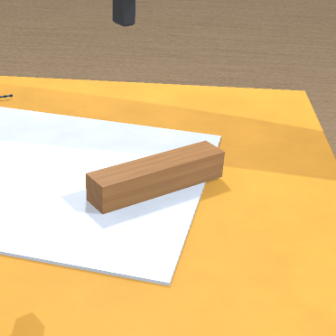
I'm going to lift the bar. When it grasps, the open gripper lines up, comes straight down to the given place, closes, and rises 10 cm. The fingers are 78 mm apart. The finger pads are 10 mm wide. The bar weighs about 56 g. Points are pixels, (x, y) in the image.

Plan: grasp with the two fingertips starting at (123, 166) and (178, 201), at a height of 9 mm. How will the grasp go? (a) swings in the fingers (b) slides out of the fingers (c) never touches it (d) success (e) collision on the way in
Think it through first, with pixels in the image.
Way in: clear.
The fingers overlap it by 17 mm from their tips.
Width at the pads: 27 mm
Once gripped, the pads press on it head-on.
Weight: about 56 g
Center of mass: (157, 175), 10 mm horizontally from the middle of where it's gripped
The pads can hold that.
Answer: d
